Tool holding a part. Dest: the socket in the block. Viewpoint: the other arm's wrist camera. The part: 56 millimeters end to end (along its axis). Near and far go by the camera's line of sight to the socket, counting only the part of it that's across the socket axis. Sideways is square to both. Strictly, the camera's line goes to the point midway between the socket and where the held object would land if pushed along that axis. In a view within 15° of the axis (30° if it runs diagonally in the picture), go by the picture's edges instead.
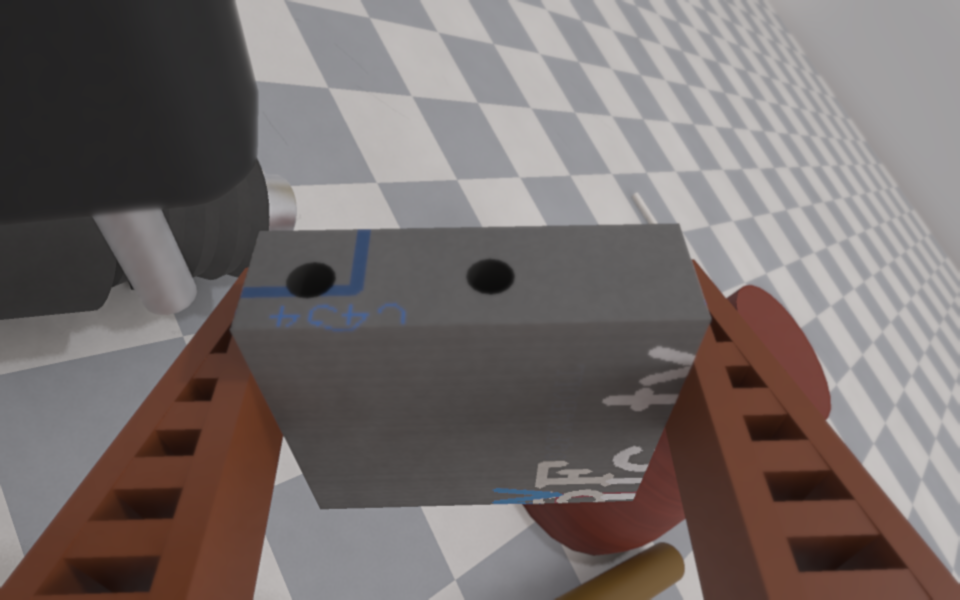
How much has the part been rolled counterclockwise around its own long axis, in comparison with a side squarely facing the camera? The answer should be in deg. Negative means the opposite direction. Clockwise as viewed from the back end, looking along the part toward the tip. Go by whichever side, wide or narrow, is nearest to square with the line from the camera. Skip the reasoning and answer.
-33
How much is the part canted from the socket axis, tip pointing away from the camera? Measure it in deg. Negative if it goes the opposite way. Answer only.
2
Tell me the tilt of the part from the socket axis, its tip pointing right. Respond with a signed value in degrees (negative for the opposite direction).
-2
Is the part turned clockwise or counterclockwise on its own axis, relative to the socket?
Counterclockwise
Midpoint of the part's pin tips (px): (54, 313)
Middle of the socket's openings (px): (401, 278)
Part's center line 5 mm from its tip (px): (24, 274)
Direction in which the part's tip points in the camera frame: [-0.05, 0.64, 0.77]
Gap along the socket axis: 7.6 mm
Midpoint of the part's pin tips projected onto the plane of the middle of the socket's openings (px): (95, 364)
